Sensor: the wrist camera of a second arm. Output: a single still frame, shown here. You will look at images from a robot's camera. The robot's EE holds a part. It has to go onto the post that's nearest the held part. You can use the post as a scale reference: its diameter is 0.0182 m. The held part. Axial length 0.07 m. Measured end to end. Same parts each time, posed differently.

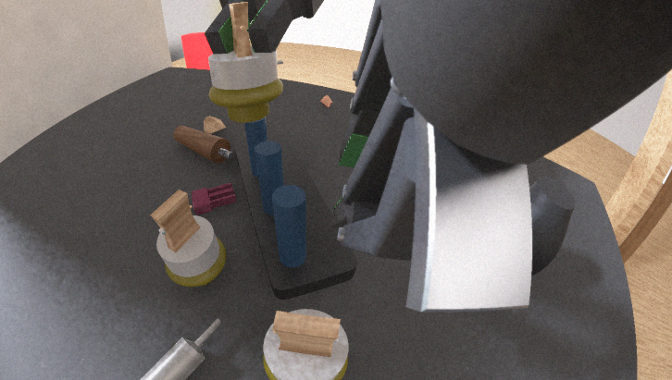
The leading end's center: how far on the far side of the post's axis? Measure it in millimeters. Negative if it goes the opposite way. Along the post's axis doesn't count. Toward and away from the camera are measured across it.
3.7
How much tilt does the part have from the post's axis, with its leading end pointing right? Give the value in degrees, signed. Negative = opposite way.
0
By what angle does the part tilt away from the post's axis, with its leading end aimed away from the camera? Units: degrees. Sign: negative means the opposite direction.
0
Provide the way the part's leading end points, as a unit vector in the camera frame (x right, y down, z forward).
[0.02, 0.76, 0.65]

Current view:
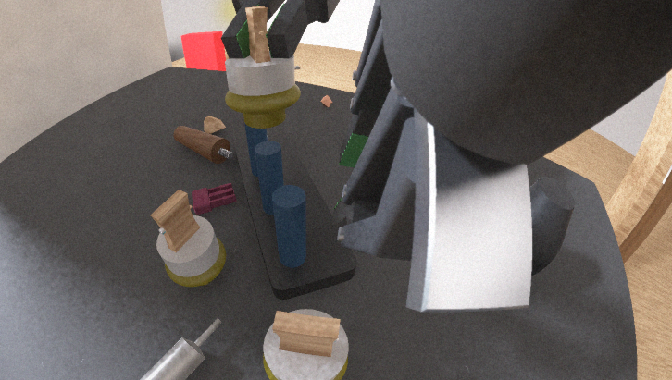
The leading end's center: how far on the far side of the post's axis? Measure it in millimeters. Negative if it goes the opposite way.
0.0
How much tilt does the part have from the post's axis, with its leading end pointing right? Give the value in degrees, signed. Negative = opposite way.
0
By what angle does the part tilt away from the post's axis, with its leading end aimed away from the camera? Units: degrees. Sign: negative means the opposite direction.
0
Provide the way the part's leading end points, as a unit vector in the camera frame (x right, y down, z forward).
[0.03, 0.76, 0.65]

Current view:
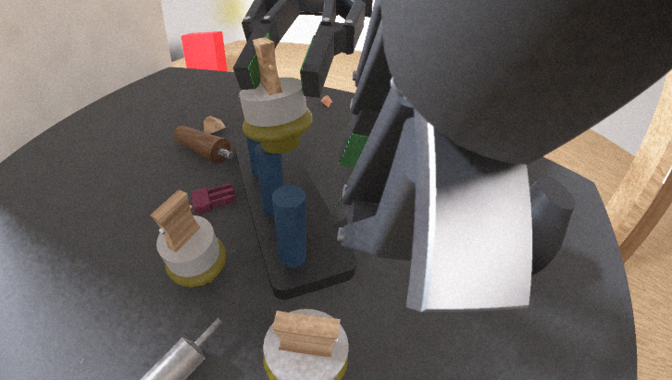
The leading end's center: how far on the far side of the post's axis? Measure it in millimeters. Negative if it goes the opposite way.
1.2
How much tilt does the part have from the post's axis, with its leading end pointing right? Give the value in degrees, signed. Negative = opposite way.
6
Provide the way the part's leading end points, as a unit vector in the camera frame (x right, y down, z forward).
[0.13, 0.75, 0.65]

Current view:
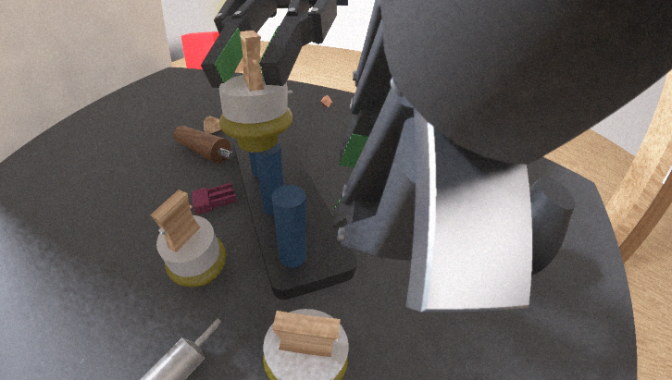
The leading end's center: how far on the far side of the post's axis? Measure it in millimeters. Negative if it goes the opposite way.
-2.4
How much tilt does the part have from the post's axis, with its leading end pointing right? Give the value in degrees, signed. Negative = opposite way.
-1
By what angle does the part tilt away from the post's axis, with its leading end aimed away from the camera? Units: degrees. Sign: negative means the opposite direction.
1
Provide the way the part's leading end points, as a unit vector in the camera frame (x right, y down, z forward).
[0.00, 0.75, 0.67]

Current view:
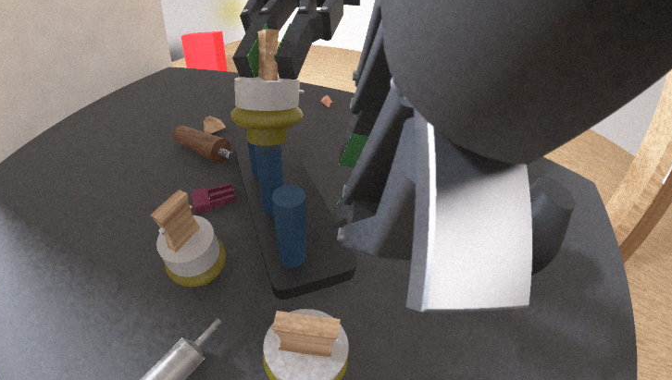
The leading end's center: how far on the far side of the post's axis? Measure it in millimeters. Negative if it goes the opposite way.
-1.9
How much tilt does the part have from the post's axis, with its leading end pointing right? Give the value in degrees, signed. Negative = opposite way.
-5
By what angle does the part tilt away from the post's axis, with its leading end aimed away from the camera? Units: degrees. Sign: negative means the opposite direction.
-10
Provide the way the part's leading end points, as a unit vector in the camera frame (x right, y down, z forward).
[-0.04, 0.87, 0.50]

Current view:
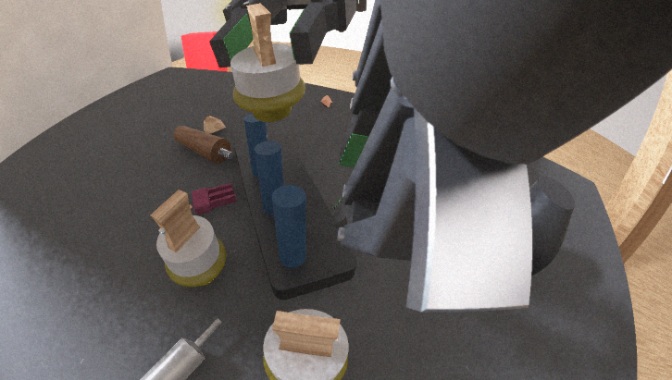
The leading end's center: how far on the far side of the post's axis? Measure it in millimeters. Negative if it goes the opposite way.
10.7
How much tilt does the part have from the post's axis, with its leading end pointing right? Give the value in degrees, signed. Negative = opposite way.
3
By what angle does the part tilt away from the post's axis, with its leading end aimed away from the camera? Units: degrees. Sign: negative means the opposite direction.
13
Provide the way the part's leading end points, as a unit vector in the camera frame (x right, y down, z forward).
[0.06, 0.59, 0.80]

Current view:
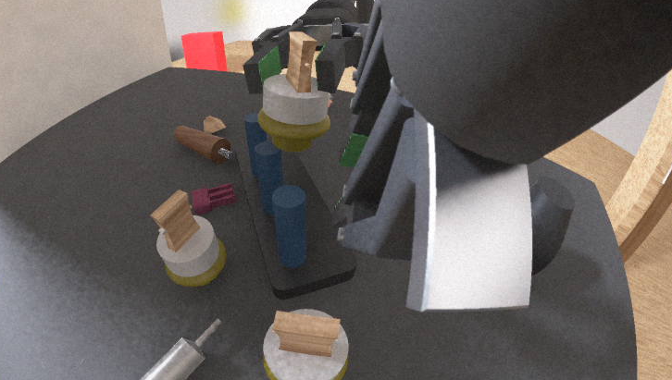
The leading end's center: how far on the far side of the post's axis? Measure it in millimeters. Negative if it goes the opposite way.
-1.7
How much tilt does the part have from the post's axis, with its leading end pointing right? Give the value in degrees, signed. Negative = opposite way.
-7
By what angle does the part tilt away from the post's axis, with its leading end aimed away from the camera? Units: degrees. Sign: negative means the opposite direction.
3
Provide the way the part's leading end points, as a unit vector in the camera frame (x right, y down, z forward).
[-0.09, 0.73, 0.68]

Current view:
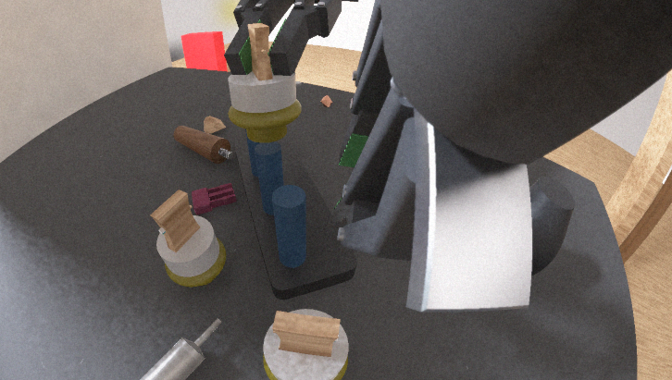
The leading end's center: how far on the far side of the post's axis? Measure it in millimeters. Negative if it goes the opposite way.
0.1
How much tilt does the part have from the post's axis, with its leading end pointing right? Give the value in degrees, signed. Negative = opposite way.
0
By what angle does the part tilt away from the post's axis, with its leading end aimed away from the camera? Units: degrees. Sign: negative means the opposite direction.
0
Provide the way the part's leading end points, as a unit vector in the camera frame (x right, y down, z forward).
[0.03, 0.76, 0.65]
